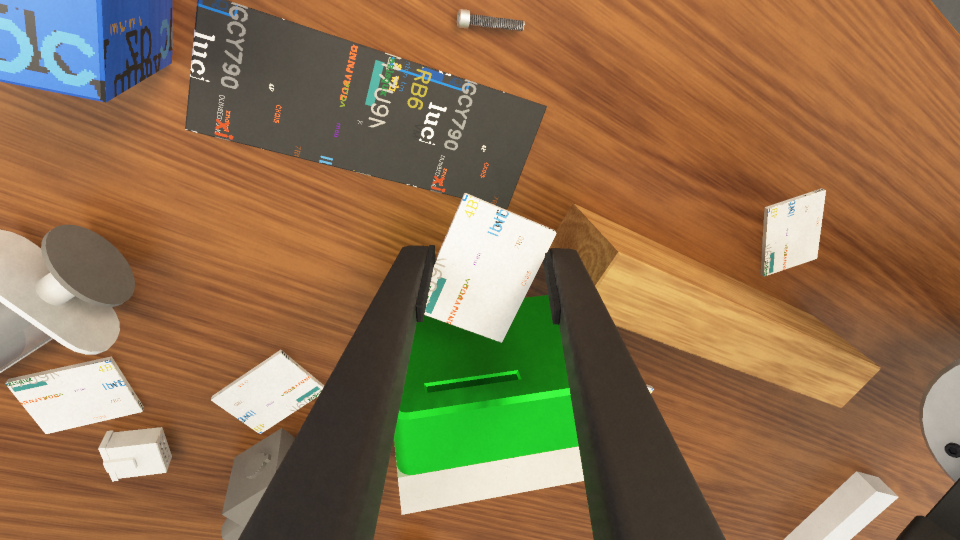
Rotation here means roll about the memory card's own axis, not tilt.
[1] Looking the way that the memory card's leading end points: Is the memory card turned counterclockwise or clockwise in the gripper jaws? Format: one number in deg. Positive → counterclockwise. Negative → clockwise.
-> 6
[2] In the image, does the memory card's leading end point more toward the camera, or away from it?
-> away
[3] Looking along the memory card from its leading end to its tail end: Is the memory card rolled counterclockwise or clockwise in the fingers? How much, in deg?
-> clockwise, 6°
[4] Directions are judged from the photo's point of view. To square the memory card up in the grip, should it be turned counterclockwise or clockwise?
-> clockwise
